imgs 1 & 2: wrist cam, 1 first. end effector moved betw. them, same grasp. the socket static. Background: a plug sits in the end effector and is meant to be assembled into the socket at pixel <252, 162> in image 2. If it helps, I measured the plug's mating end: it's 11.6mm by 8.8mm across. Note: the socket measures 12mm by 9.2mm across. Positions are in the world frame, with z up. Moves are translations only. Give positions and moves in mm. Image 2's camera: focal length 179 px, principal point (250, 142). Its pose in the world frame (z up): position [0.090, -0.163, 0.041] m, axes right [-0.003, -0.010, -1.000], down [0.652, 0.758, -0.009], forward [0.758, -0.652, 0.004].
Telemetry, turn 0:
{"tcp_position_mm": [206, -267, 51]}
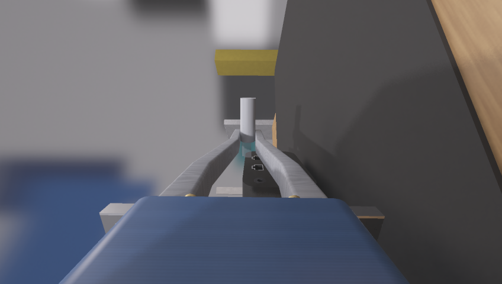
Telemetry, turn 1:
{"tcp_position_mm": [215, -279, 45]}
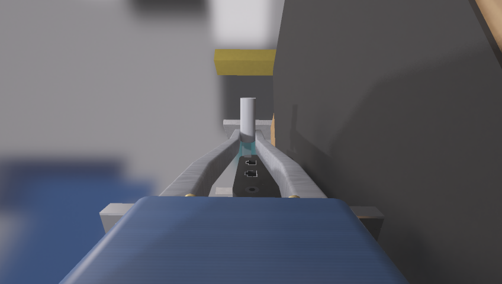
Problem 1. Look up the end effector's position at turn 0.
[206, -267, 51]
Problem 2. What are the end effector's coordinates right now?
[215, -279, 45]
